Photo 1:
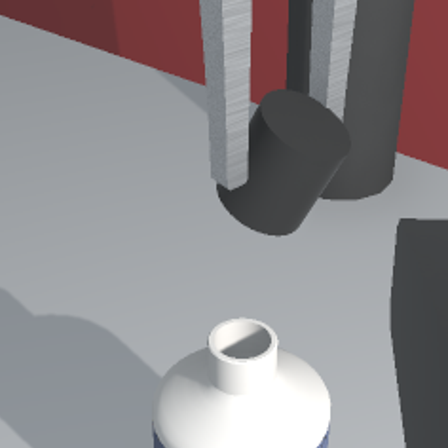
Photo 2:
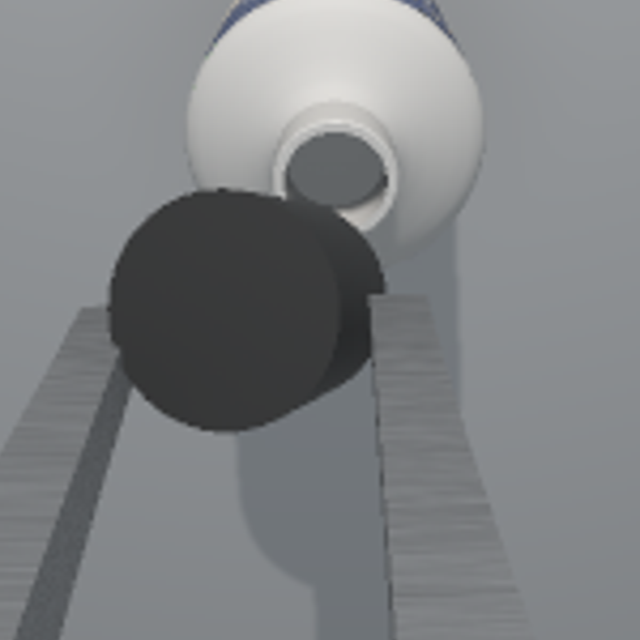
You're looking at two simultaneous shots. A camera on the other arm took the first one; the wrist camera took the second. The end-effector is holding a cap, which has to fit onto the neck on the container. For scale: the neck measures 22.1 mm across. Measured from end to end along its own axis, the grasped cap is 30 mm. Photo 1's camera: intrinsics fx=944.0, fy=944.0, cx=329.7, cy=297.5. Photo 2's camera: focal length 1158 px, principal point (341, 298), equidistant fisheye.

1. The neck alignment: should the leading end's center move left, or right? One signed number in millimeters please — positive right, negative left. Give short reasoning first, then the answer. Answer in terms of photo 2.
Leading end at (289, 300), neck at (335, 182)
Gap along the axis ≈ 48.3 mm
Pushed straight on, it lands at (298, 186)
Its miss has a component of 37.4 px left
Scale that way ≈ 5.77 px/mm
Offset = 37.4 / 5.77 = 6.5 mm
Answer: 6.5
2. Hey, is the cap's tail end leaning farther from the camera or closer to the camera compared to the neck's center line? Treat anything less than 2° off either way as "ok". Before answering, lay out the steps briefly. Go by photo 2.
Leading end at (289, 300)
30 mm back along its center line: (220, 311)
If it were straight, that would be at (280, 410)
The difference has a component of 85.3 px closer to the camera
At about 8.04 px/mm, that's 85.3 / 8.04 = 10.6 mm
Its tail end leans asin(10.6 / 30) = 21° that way, so its leading end points farther from the camera
Answer: Closer
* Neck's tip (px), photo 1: (242, 339)
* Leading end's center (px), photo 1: (259, 201)
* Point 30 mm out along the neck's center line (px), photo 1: (243, 262)
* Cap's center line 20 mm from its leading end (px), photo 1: (290, 151)
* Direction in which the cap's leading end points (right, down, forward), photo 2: [0.21, -0.04, 0.98]
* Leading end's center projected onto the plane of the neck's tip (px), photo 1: (257, 330)
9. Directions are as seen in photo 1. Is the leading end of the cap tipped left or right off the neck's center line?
Left
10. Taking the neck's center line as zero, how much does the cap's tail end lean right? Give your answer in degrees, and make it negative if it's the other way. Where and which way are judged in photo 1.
23
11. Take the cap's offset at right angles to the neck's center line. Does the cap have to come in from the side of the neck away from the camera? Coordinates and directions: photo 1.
Yes
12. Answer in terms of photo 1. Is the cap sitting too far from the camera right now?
Yes
